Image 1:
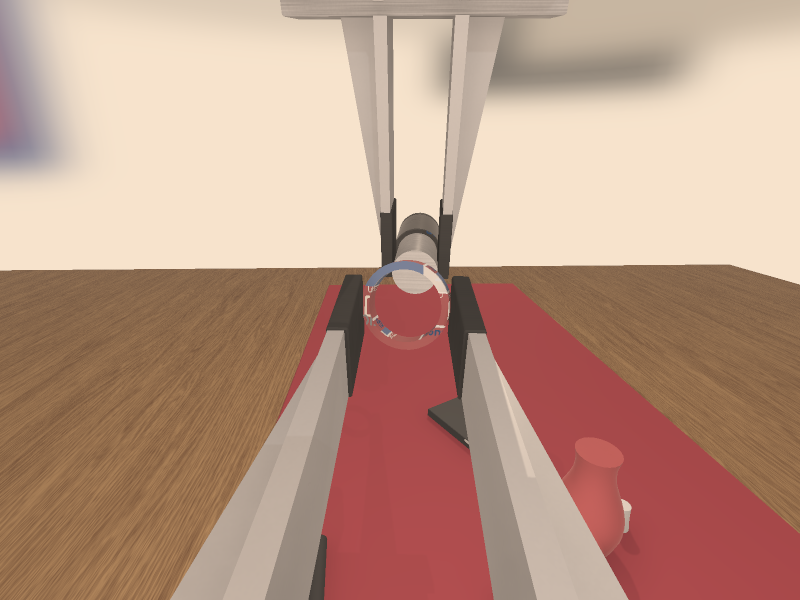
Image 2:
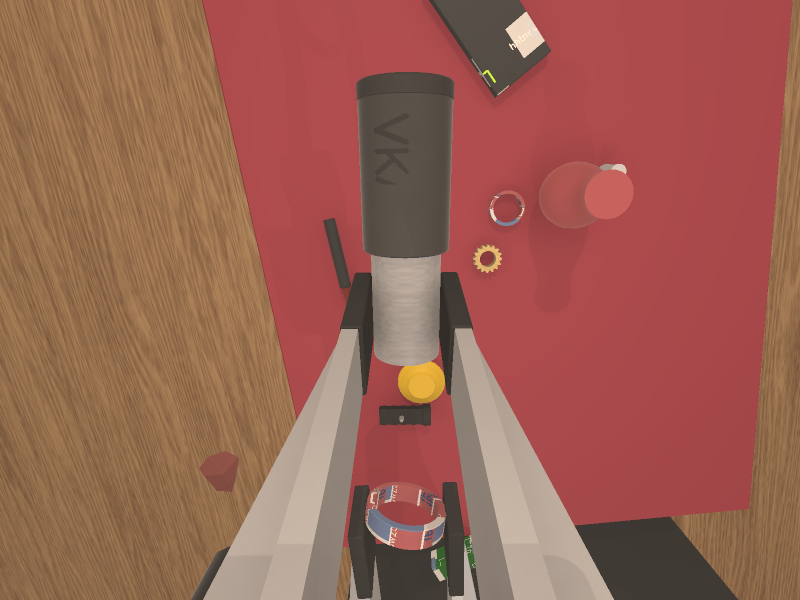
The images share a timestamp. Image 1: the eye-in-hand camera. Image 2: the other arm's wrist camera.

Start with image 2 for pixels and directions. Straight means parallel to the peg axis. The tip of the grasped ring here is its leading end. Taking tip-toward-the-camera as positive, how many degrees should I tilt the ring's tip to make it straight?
13 degrees

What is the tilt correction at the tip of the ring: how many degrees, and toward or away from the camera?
13° toward the camera

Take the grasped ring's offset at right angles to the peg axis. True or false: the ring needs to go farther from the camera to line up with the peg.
True

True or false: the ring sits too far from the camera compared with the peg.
False

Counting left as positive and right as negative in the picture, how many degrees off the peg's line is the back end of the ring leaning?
9°

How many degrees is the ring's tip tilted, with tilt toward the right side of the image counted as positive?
9°
